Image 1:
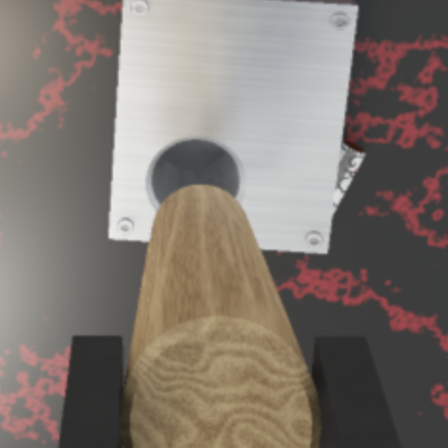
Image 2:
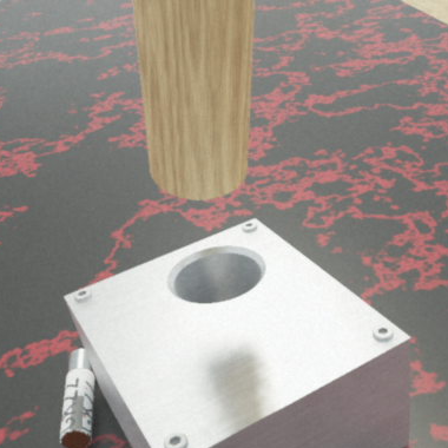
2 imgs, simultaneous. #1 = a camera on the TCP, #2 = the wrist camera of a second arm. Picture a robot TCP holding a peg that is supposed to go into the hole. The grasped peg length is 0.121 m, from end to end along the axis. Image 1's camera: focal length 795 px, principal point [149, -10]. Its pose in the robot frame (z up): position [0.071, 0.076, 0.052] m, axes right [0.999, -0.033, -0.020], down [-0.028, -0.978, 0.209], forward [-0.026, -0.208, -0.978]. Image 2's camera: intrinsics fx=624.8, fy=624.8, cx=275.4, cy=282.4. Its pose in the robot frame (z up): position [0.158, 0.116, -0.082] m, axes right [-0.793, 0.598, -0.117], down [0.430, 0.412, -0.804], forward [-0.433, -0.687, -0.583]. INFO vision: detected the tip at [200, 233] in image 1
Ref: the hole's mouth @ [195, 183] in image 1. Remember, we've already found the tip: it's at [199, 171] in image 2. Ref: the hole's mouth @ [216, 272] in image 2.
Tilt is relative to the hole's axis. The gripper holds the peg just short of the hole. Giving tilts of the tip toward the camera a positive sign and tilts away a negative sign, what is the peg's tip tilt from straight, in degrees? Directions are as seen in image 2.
-15°

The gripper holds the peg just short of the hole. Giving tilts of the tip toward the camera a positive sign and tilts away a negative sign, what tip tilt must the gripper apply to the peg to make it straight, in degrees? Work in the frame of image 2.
+15°
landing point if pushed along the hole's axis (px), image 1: [195, 175]

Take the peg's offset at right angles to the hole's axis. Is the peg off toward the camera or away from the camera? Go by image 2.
toward the camera

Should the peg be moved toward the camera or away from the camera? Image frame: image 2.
away from the camera
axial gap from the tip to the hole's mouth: 39.7 mm
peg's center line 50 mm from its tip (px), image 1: [205, 282]
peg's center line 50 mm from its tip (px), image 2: [194, 11]
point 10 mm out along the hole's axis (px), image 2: [211, 248]
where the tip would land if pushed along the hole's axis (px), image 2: [220, 276]
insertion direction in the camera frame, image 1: [0.02, -0.21, 0.98]
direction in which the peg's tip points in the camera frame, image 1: [0.04, 0.08, 1.00]

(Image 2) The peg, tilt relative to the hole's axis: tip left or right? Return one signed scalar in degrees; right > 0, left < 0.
-8
